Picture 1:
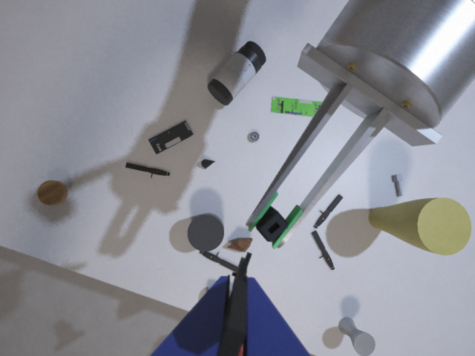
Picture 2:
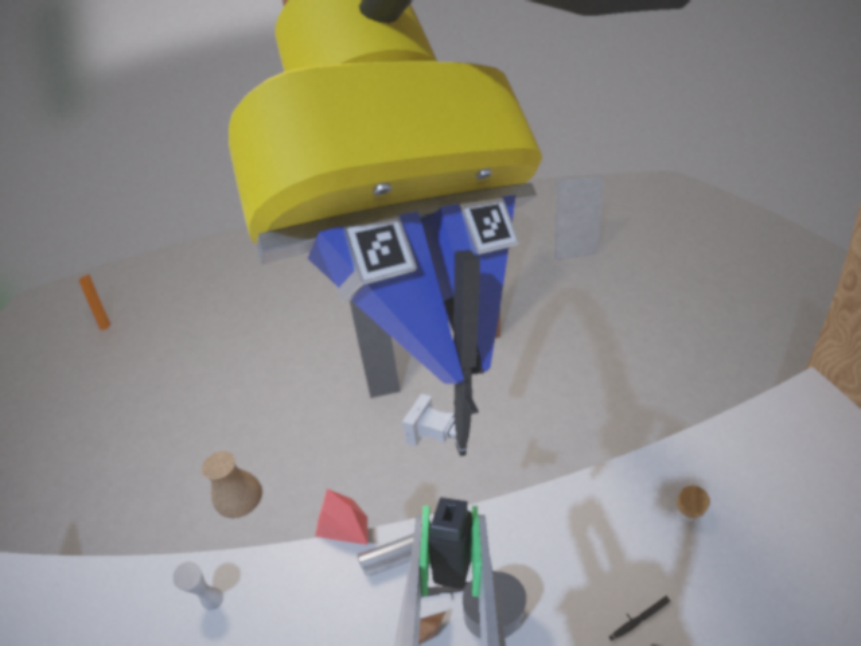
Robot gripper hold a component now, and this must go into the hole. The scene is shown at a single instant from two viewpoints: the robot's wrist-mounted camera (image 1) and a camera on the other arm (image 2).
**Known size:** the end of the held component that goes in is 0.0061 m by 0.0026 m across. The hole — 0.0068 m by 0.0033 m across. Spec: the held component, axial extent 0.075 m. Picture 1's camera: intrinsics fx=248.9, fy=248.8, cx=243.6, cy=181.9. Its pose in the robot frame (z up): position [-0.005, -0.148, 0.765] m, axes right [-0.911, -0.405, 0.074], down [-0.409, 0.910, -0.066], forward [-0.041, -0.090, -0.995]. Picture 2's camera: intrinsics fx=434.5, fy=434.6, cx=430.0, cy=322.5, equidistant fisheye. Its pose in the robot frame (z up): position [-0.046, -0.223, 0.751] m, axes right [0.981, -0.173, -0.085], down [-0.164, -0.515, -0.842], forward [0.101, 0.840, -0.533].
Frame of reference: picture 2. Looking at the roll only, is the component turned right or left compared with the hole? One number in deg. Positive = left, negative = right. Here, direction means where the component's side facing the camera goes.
-29

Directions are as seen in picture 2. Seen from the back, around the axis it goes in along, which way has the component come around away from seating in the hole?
Counterclockwise

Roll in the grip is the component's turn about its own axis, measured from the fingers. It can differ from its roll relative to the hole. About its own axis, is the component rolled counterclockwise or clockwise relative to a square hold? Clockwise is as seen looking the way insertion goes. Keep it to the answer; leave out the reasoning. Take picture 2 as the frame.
Clockwise

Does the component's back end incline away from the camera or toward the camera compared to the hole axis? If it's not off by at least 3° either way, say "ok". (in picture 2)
ok

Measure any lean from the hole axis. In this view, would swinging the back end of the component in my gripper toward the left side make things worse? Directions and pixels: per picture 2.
No

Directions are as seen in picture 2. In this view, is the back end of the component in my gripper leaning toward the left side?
No

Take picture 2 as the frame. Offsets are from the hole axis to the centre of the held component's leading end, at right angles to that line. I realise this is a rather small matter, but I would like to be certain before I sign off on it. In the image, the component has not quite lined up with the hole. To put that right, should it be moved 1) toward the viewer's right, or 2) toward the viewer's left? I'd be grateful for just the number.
2

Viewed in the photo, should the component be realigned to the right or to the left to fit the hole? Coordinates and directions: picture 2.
Left

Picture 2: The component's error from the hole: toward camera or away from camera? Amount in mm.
Away from camera, 24.5 mm.

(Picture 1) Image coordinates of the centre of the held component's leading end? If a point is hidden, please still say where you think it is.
[241, 262]

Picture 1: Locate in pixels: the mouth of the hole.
[273, 228]

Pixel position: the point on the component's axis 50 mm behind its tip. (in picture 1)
[236, 303]

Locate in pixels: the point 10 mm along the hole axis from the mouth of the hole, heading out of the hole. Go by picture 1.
[276, 231]

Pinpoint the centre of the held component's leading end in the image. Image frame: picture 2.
[460, 452]

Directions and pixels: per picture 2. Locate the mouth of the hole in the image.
[449, 513]

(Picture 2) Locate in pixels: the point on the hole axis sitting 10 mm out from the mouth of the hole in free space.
[448, 494]

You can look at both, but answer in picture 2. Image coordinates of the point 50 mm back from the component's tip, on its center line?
[465, 332]

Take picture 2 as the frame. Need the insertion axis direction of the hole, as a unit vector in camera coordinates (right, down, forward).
[0.06, 0.89, 0.46]

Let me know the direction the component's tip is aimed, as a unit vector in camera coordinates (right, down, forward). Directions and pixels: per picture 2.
[0.01, 0.88, 0.47]

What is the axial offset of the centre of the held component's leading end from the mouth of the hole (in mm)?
4.7 mm

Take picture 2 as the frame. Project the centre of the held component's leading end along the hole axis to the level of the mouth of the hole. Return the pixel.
[460, 460]

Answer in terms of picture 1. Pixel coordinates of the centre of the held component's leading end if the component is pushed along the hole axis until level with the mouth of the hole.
[241, 259]
